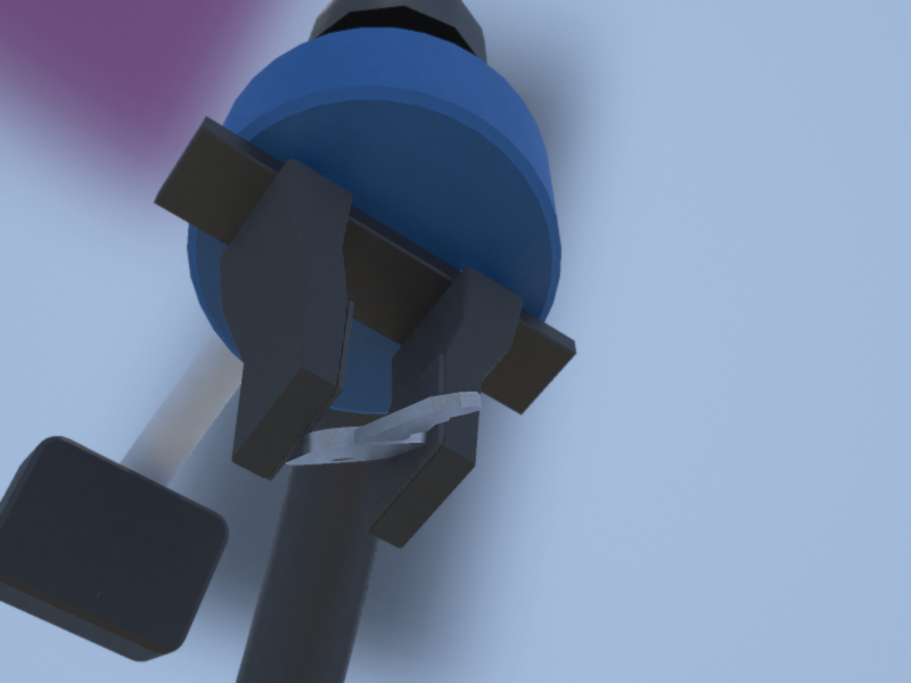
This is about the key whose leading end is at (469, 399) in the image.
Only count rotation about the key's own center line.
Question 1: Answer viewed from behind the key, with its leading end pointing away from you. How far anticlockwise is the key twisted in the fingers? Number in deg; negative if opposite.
-30
